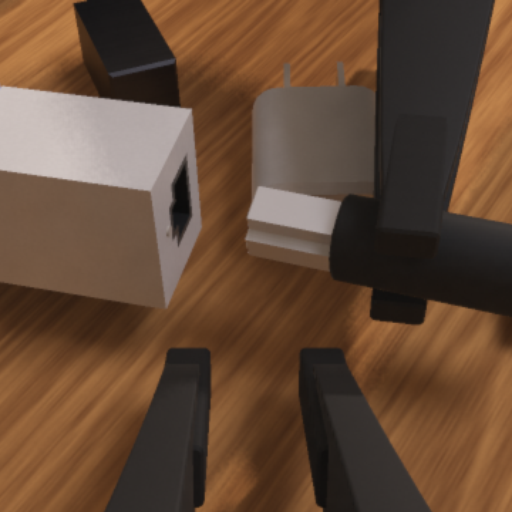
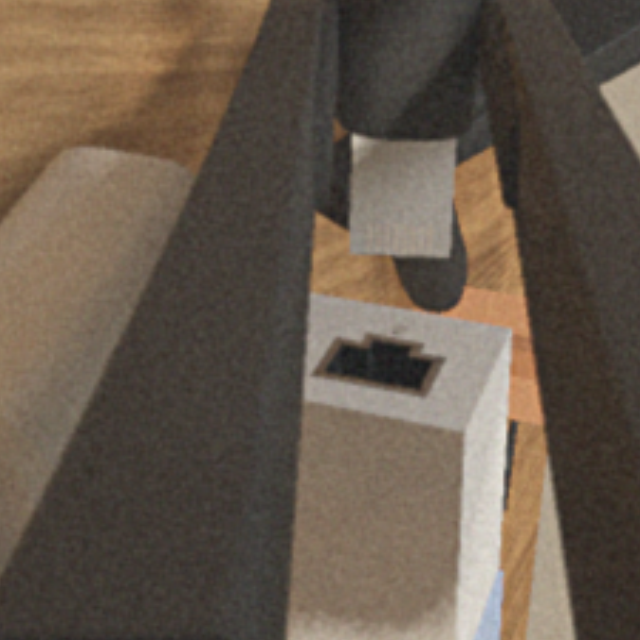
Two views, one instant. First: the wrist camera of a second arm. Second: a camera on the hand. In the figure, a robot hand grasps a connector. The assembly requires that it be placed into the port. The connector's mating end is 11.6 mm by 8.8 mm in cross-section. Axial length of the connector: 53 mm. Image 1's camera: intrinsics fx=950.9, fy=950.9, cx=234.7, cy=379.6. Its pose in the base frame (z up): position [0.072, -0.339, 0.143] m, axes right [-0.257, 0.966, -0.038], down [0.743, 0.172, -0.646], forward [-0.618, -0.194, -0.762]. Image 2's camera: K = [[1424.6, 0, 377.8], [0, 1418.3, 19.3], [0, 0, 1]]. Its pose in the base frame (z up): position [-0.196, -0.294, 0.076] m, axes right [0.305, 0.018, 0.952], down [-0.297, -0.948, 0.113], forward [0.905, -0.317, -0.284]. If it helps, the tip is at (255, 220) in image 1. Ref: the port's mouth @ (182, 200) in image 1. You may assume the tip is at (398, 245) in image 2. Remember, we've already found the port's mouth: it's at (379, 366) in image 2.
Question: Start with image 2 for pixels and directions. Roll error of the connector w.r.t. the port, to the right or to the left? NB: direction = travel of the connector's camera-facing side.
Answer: right
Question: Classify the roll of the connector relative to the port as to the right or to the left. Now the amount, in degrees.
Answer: 18 deg right
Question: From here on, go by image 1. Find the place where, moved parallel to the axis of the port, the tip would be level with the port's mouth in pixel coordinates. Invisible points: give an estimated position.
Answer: (175, 209)
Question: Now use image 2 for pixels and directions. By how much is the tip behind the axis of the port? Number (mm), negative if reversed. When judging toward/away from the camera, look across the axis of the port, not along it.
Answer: 3.1
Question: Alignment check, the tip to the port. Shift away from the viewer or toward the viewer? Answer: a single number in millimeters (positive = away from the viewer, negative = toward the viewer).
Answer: -3.1
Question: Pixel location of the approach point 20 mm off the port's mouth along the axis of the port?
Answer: (382, 214)
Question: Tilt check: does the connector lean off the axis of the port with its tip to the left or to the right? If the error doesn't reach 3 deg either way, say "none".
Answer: none
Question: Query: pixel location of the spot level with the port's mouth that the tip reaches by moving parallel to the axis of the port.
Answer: (396, 352)
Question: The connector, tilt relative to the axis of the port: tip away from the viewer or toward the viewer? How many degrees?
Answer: 4 deg toward
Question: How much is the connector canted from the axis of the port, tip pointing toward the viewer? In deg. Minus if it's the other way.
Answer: 4
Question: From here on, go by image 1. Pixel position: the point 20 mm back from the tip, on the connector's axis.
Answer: (367, 242)
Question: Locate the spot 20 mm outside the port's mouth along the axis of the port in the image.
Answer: (290, 216)
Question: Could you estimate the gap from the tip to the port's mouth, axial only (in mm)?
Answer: 14.6
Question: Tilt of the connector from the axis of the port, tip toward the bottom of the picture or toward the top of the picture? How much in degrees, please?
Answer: 3 deg up
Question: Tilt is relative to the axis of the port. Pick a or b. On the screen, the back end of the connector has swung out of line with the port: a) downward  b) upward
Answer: a
